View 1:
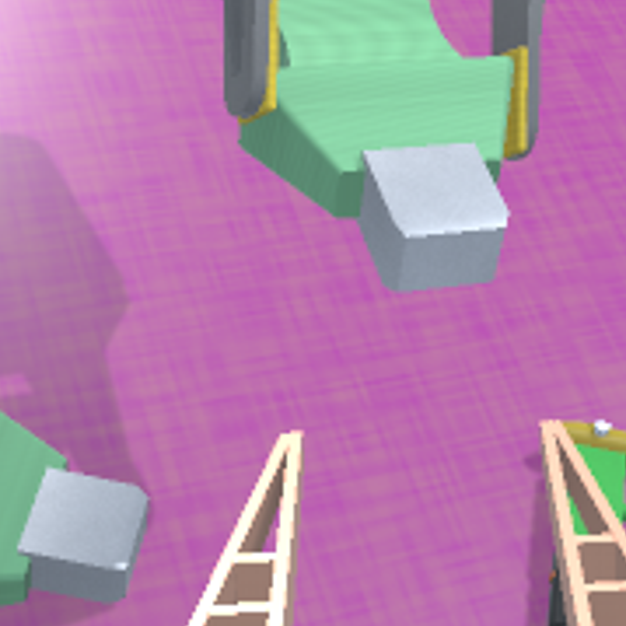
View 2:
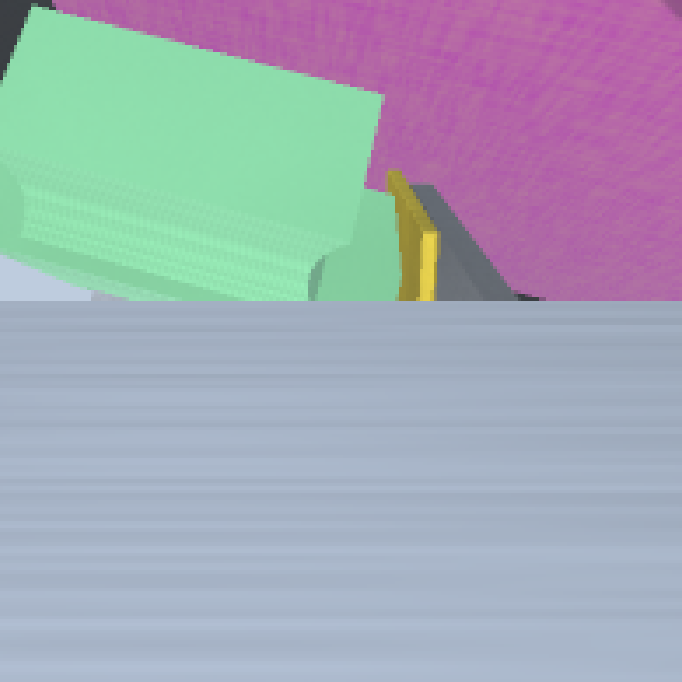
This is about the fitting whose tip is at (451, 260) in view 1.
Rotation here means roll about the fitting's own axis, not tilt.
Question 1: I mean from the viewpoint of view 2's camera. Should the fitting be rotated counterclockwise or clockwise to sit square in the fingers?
Counterclockwise
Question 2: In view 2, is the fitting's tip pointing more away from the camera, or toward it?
Away
